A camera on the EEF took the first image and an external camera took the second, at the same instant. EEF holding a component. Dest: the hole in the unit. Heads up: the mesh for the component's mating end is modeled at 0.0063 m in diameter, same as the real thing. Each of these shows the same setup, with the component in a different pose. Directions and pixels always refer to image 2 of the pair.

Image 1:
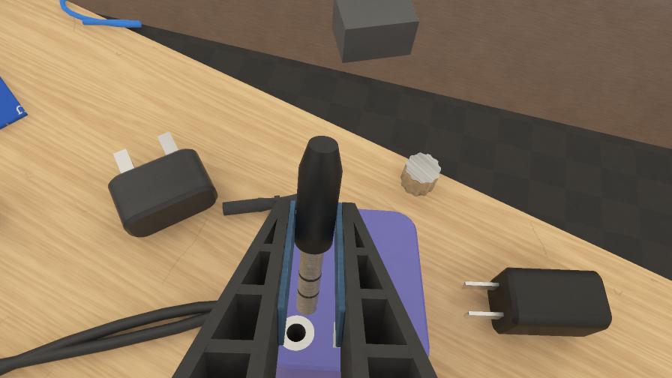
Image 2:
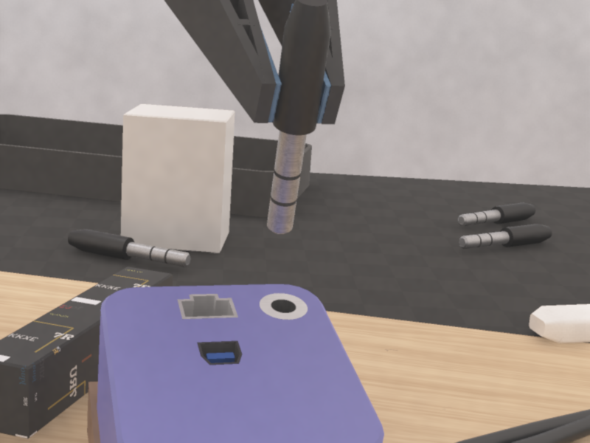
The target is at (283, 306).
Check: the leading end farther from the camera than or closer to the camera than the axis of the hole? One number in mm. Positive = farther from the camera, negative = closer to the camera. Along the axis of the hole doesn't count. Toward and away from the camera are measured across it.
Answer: 0
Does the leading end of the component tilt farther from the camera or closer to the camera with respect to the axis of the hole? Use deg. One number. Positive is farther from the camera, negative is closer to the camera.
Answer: +9
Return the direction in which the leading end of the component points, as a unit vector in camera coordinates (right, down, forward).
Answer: [-0.12, 0.80, 0.58]

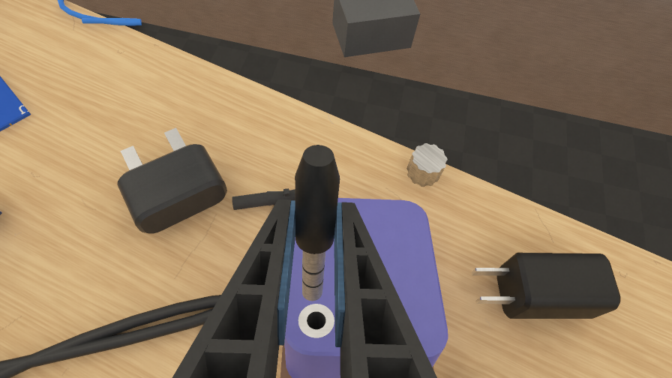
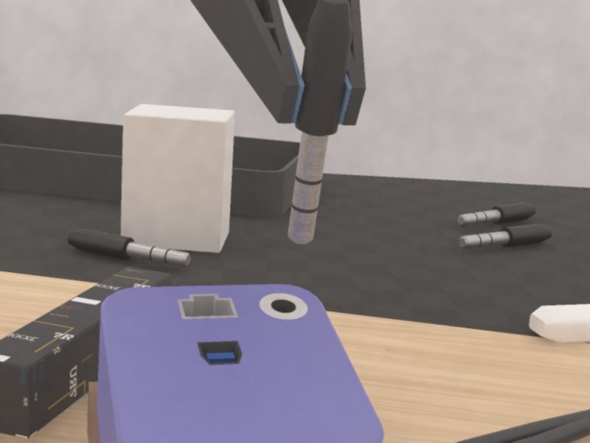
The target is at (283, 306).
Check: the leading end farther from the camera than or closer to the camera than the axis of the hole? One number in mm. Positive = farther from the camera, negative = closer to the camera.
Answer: +1
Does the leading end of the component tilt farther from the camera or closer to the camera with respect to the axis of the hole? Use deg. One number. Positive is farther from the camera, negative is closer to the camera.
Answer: 0
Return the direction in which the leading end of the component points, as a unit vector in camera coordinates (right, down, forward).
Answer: [-0.12, 0.89, 0.45]

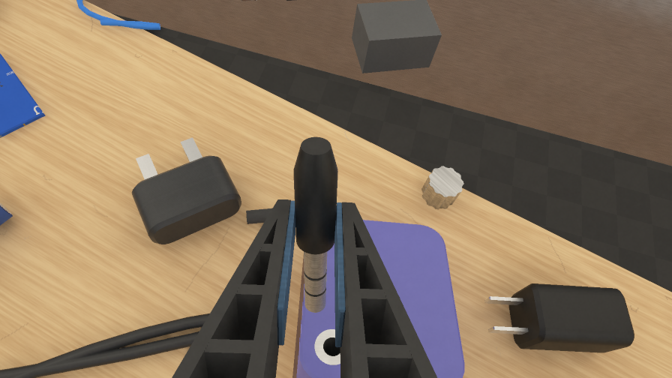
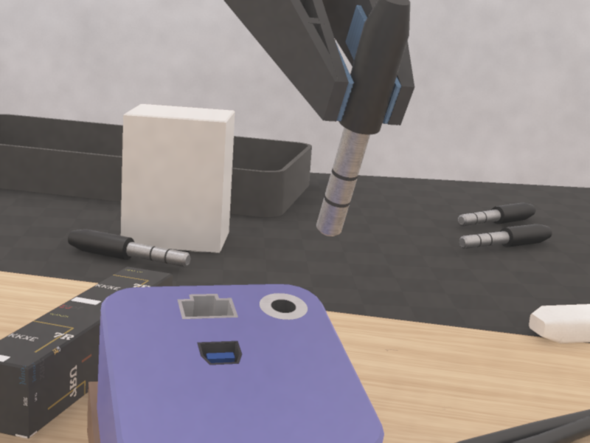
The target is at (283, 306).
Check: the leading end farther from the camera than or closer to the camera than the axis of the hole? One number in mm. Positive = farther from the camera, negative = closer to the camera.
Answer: 0
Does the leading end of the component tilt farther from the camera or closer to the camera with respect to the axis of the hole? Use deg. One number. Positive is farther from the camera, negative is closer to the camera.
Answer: +5
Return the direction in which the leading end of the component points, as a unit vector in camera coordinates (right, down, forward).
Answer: [-0.22, 0.82, 0.52]

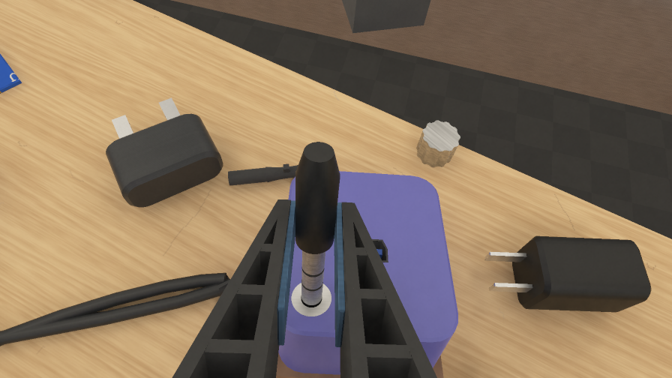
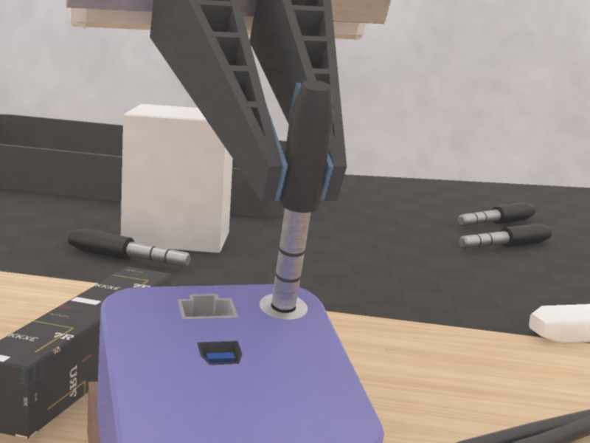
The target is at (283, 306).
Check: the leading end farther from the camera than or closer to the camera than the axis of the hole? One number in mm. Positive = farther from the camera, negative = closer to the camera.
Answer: 0
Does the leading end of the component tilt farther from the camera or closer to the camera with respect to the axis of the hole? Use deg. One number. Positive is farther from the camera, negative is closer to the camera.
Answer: +2
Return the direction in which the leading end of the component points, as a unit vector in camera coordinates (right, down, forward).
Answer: [-0.13, 0.87, 0.48]

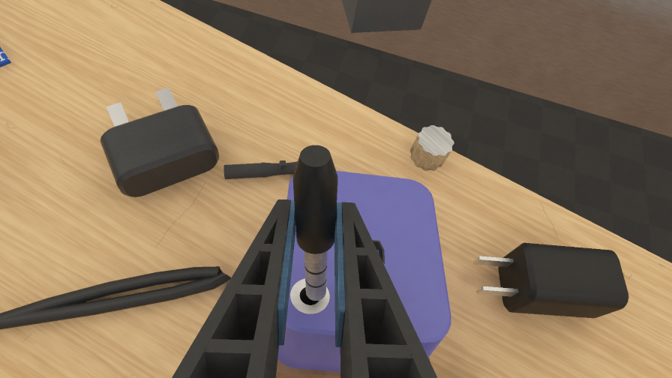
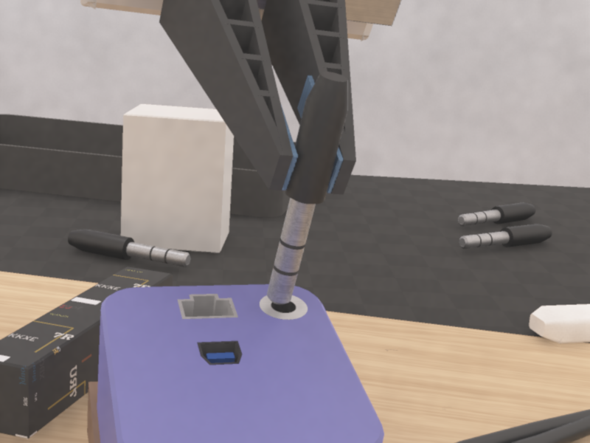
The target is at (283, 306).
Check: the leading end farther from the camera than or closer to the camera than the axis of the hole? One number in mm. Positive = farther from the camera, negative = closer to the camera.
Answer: -1
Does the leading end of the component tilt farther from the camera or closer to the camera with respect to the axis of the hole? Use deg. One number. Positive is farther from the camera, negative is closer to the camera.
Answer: -2
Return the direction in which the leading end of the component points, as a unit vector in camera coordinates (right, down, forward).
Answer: [-0.22, 0.88, 0.41]
